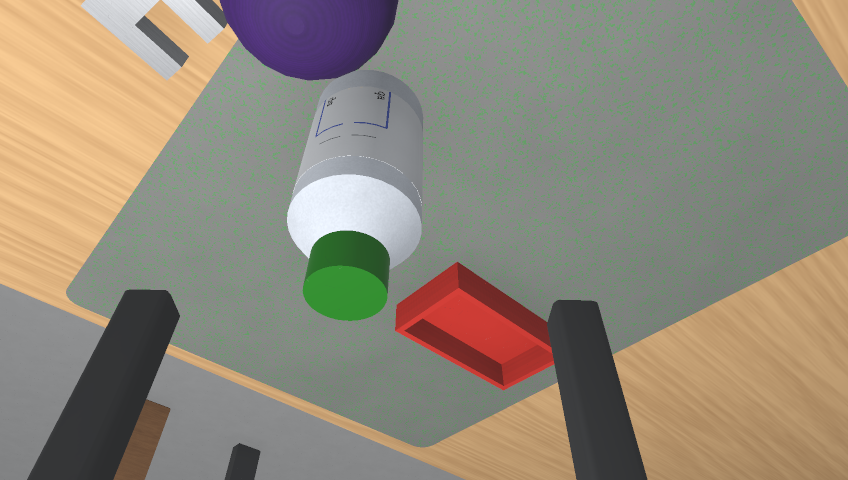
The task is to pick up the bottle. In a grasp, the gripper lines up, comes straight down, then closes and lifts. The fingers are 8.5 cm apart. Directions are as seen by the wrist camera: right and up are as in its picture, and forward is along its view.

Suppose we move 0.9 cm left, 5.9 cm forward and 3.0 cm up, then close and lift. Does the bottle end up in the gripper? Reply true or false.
false

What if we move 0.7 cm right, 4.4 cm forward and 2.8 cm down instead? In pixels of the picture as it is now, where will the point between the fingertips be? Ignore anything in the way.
(403, 380)

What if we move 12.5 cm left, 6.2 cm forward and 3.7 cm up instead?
(15, 174)
